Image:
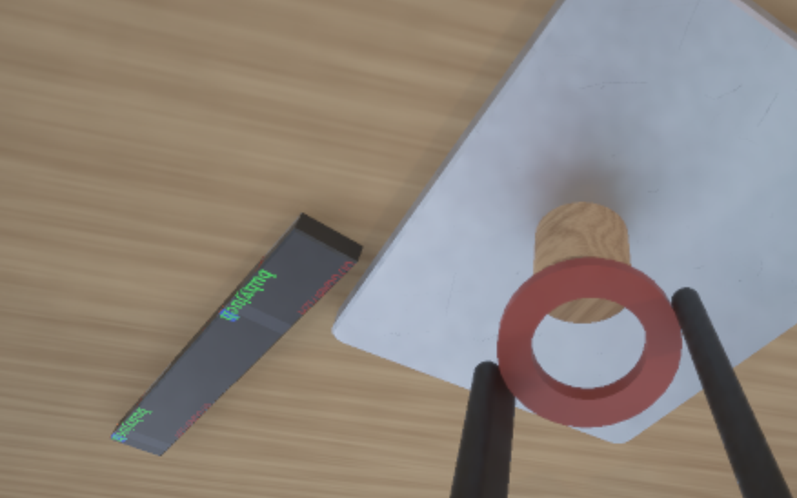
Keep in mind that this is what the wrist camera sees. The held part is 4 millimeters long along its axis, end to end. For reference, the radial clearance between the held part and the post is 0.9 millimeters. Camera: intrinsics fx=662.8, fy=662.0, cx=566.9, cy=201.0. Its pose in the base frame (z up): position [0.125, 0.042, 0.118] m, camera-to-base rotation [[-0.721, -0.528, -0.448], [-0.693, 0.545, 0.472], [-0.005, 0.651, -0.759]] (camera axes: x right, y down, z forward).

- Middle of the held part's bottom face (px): (588, 339)
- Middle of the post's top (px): (582, 291)
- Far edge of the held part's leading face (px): (591, 415)
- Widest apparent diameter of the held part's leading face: 180 px
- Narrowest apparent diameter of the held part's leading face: 157 px
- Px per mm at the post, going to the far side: 3.2
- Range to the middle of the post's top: 14.1 cm
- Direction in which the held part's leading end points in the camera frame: [-0.02, -0.32, 0.95]
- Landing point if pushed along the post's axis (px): (587, 302)

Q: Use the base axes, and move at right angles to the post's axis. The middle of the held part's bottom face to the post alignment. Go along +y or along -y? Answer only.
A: -y

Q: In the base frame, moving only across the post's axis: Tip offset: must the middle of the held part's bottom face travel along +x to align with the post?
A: Yes

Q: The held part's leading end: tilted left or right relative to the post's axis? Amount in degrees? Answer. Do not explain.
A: 2.3° left

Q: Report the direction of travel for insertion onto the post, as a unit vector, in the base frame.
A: [0.00, 0.00, -1.00]

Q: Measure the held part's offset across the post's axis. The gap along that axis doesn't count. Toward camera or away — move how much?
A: 3.8 mm toward the camera.

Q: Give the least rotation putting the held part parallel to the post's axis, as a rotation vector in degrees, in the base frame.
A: [-17, -14, 0]

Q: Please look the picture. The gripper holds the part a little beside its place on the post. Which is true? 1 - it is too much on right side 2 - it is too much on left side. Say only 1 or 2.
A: 1

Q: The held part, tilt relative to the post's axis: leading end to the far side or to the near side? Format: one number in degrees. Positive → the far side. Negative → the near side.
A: 21.7

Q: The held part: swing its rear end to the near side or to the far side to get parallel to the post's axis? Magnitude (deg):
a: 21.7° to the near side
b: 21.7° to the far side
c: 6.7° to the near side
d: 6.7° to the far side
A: b

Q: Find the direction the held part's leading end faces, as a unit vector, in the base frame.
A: [-0.24, 0.29, -0.93]
